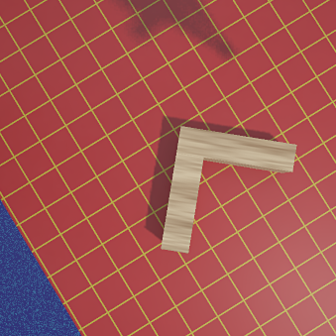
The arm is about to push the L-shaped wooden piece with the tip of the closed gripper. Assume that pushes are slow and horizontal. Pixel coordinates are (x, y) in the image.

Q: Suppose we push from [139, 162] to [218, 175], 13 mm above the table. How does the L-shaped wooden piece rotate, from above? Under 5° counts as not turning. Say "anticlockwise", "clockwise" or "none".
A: none
